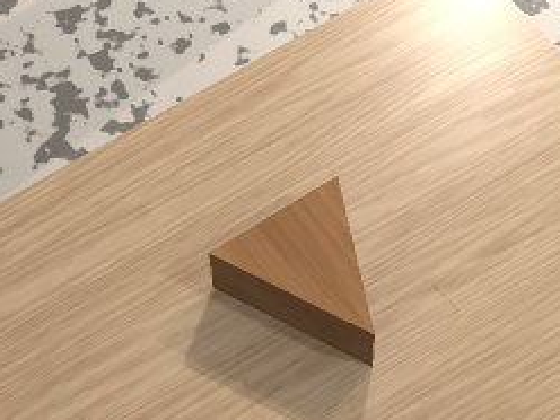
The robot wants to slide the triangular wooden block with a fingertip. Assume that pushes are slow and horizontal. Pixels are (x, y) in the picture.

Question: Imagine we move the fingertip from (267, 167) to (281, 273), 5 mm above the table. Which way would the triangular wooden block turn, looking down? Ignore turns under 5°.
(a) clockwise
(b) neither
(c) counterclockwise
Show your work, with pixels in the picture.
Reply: In the picture, it goes mostly down.
The center of mass is at (306, 270). Projected to the push's height, it's at (307, 281).
The push's line passes left of the center of mass.
Pushing down, left of the center of mass, turns it counterclockwise.
Answer: c
